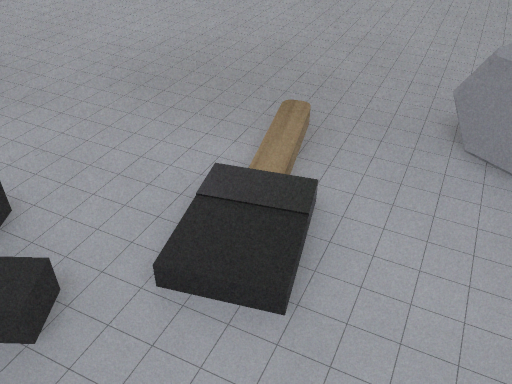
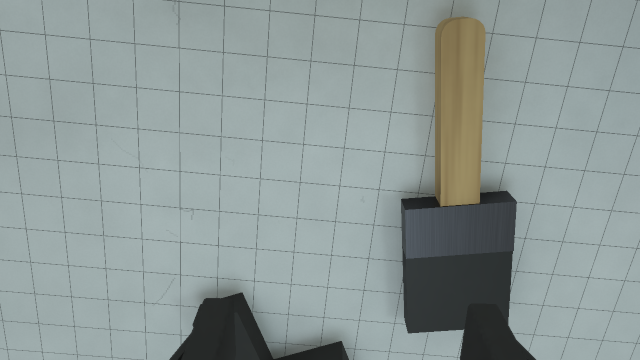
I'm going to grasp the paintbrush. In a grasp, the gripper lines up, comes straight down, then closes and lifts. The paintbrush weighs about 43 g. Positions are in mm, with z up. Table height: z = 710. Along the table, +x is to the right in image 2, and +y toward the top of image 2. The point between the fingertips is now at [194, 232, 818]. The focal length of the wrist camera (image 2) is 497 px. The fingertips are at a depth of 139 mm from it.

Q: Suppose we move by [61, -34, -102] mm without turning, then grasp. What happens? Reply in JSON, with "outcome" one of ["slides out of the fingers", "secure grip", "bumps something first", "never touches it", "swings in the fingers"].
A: {"outcome": "secure grip"}
